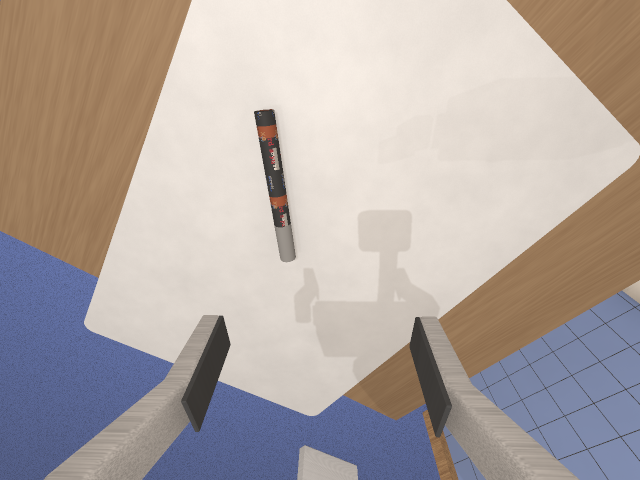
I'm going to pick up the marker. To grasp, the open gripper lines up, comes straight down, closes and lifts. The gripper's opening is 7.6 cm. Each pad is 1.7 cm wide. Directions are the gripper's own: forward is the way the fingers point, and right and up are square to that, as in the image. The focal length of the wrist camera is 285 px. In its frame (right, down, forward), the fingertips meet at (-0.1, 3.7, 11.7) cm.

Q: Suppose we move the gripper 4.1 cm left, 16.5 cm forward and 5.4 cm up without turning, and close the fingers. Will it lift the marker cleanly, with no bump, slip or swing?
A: Yes.

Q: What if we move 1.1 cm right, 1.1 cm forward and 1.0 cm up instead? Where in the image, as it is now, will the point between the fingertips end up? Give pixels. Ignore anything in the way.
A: (345, 295)

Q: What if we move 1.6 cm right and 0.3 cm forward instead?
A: (357, 325)

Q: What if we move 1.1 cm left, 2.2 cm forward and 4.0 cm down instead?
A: (302, 349)
